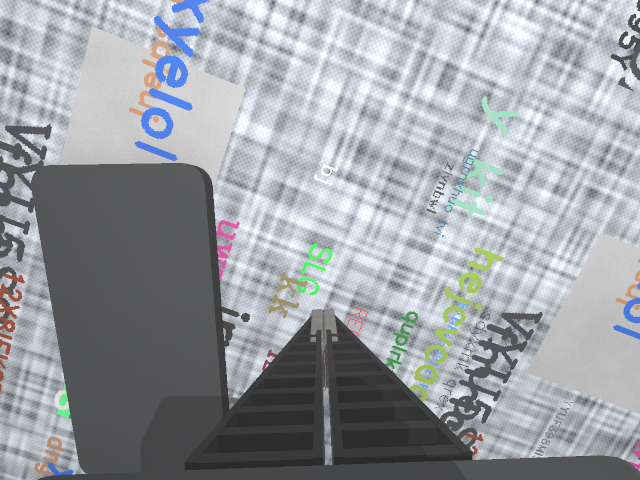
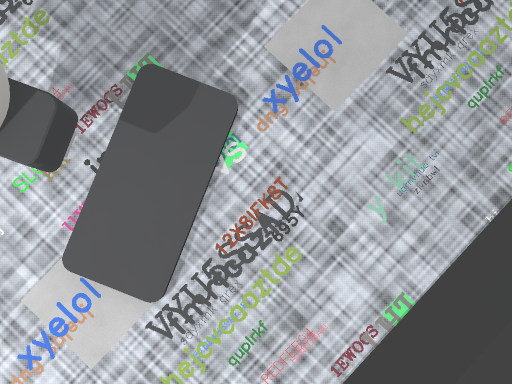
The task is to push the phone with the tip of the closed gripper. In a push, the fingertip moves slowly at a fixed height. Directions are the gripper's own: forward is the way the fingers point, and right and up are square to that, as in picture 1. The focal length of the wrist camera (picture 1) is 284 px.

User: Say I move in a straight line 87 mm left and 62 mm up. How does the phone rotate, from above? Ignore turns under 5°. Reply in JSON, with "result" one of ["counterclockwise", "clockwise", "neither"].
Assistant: {"result": "counterclockwise"}

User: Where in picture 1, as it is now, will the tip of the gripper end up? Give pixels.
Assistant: (121, 201)

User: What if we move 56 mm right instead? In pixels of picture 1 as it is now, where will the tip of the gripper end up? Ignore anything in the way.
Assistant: (440, 322)
